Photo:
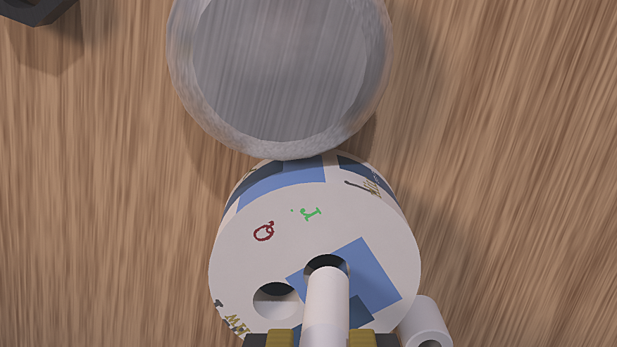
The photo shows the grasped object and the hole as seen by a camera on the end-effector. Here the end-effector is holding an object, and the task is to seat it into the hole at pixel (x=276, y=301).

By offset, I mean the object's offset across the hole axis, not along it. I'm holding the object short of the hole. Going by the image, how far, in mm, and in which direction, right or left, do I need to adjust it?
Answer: 15.4 mm, left

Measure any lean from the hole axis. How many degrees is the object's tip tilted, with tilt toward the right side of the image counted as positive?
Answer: 7°

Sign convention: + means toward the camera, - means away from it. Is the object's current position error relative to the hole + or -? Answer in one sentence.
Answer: The error is +.

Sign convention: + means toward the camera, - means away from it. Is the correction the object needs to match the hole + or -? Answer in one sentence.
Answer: The correction is -.

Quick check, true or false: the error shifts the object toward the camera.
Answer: True
